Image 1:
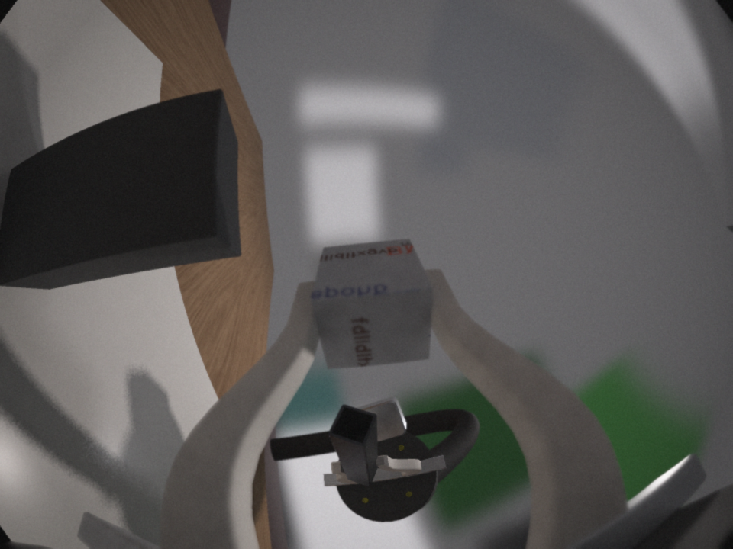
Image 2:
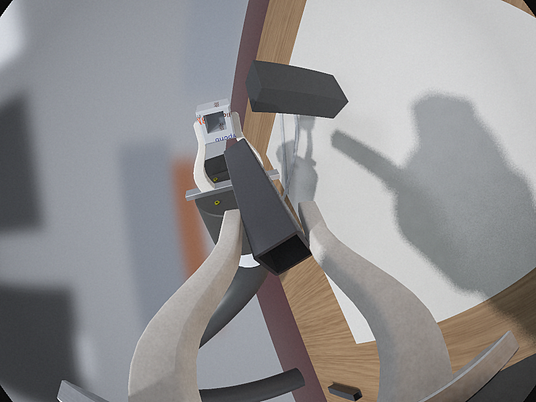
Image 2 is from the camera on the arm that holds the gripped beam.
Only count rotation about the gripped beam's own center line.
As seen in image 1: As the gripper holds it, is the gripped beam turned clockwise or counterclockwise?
clockwise
